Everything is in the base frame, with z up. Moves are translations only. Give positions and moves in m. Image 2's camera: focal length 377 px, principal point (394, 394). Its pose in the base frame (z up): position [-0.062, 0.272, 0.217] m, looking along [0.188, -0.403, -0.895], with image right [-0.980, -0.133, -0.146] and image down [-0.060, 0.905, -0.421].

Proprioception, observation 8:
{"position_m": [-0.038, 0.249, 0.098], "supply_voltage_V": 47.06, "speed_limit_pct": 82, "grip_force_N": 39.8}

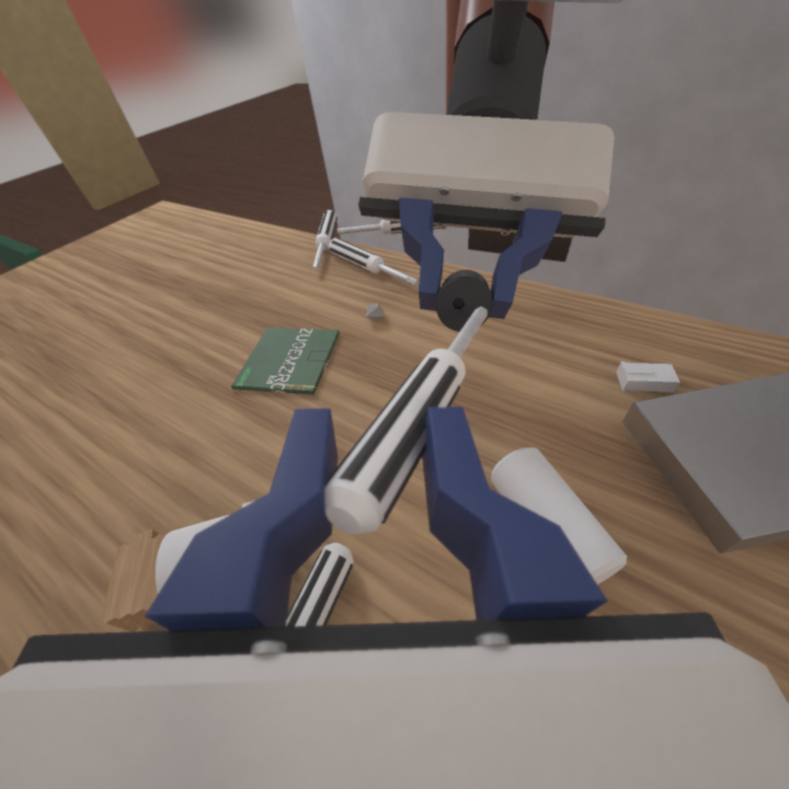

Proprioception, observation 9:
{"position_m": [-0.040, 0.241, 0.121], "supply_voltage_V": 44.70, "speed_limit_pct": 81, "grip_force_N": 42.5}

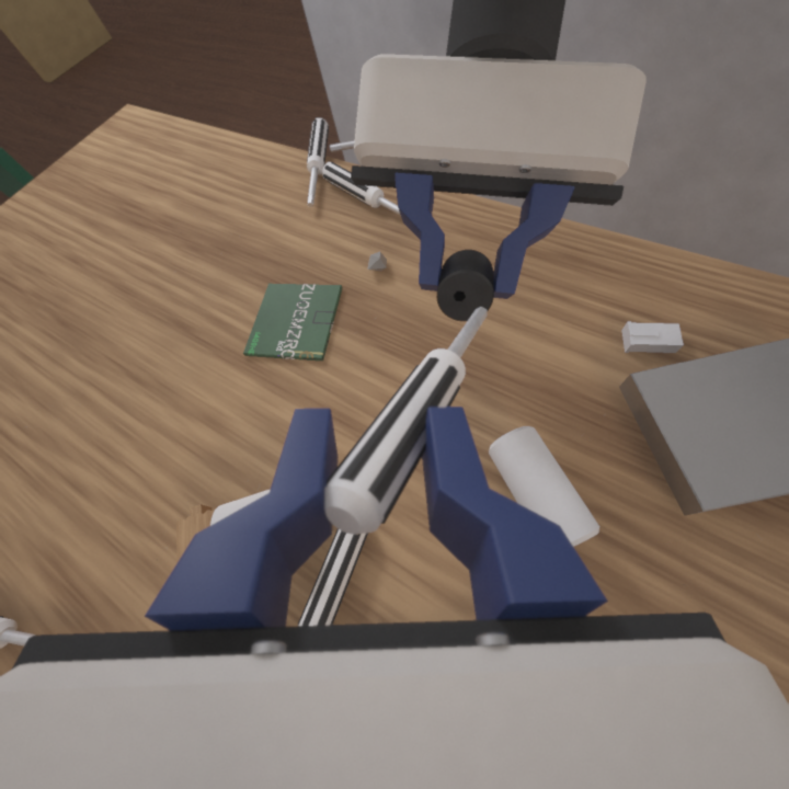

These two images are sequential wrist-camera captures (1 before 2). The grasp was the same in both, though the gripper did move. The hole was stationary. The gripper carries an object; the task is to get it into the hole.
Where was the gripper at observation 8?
[-0.038, 0.249, 0.098]
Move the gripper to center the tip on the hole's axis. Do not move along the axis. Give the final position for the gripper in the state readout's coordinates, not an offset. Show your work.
Now at [-0.040, 0.241, 0.121]
Move by [0.010, 0.000, 0.001]
x: -0.040 + 0.010 = -0.030
y: 0.241 + 0.000 = 0.241
z: 0.121 + 0.001 = 0.122
Final answer: [-0.030, 0.241, 0.122]
